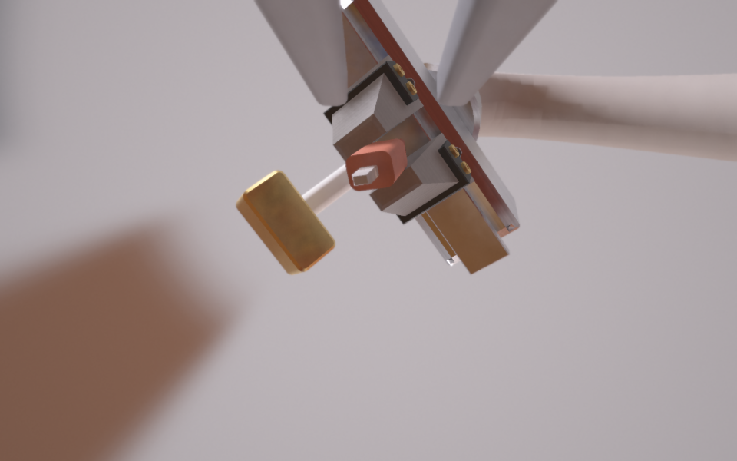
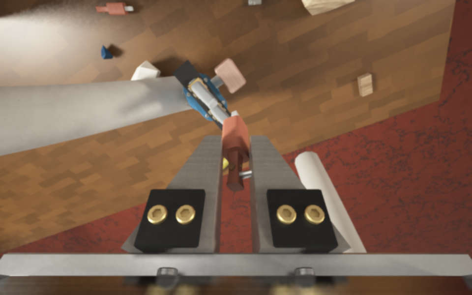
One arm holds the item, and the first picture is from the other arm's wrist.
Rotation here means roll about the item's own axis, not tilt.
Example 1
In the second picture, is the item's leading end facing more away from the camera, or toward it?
Away

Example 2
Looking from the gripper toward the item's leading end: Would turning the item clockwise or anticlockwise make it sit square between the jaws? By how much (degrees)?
Clockwise, 25.6°
